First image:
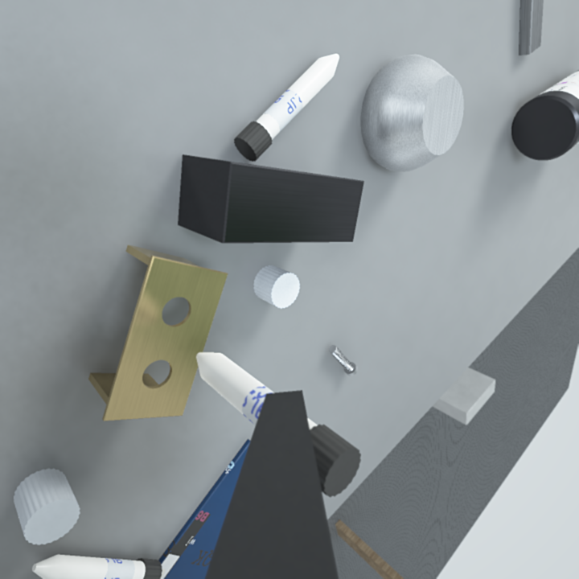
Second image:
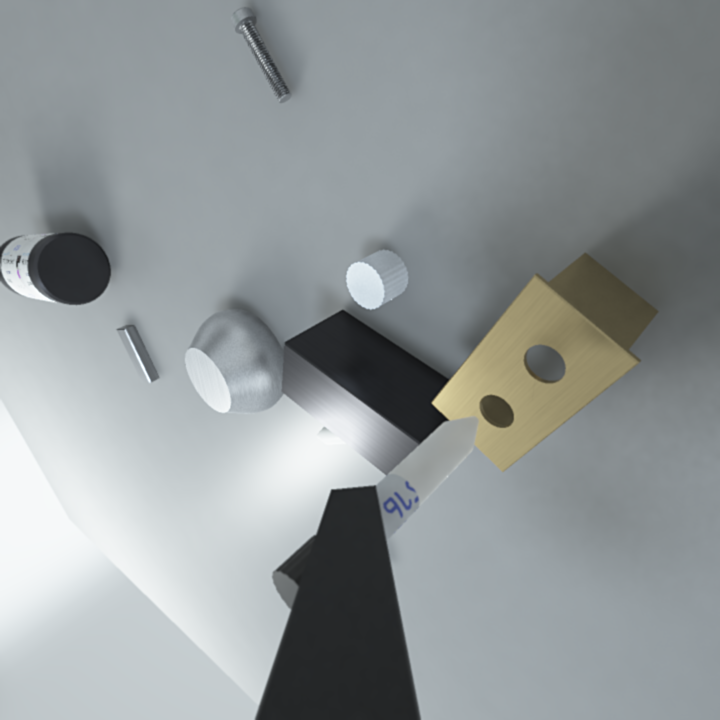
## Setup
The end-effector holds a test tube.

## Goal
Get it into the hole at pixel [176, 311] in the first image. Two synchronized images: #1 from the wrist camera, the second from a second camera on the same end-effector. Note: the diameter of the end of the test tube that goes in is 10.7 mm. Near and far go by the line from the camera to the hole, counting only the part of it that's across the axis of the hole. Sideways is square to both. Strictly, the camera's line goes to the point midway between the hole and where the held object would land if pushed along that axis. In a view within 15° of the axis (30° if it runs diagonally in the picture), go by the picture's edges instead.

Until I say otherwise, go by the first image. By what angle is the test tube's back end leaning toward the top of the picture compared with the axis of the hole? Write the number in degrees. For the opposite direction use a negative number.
0
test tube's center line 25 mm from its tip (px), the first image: (238, 387)
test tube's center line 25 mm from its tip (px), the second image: (424, 470)

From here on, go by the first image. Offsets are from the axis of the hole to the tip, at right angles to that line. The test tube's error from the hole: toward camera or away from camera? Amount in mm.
Away from camera, 7 mm.
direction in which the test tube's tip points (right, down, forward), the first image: [-0.65, -0.30, 0.70]
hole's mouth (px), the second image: (496, 411)

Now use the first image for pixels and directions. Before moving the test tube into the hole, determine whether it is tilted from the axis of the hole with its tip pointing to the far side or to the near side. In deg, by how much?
0 degrees

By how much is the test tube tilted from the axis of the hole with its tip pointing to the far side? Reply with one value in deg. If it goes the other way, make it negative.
0
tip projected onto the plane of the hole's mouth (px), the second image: (506, 388)
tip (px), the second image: (474, 419)
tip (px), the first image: (199, 355)
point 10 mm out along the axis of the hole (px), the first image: (189, 321)
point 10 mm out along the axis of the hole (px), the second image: (480, 427)
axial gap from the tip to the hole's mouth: 0.019 m
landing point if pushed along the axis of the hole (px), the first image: (175, 336)
